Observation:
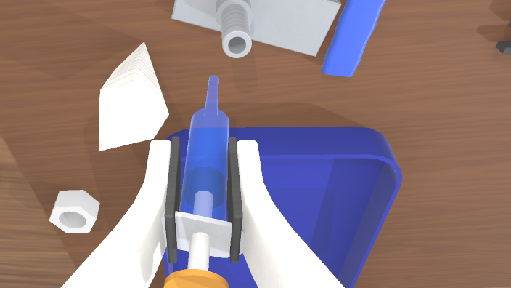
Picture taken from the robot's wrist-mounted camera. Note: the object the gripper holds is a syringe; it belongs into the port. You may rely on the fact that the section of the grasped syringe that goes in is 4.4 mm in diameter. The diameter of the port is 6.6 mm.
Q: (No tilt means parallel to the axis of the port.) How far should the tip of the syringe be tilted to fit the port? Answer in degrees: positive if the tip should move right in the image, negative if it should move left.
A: -4°
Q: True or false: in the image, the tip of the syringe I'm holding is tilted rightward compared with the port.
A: True
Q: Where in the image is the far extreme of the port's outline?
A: (237, 53)
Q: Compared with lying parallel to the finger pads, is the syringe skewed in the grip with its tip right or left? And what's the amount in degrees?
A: Right, 3°
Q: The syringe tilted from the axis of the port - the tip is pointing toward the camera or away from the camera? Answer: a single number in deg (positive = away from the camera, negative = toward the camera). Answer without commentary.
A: -1
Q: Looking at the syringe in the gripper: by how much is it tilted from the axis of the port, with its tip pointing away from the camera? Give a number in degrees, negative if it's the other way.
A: -1
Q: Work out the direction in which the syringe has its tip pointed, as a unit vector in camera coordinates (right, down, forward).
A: [0.06, -0.75, 0.66]
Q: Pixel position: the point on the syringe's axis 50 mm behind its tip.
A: (205, 180)
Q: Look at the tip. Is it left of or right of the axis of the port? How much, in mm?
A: Left, 9.1 mm
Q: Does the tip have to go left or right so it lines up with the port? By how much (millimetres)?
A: Right, 9.1 mm
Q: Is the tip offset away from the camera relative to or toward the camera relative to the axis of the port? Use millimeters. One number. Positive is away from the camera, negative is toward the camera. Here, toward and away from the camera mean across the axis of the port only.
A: +6.6
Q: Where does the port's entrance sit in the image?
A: (237, 45)
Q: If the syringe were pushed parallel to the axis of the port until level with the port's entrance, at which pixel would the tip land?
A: (213, 63)
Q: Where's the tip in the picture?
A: (213, 79)
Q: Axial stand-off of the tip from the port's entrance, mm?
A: 10.7 mm
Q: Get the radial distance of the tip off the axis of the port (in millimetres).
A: 11.2 mm
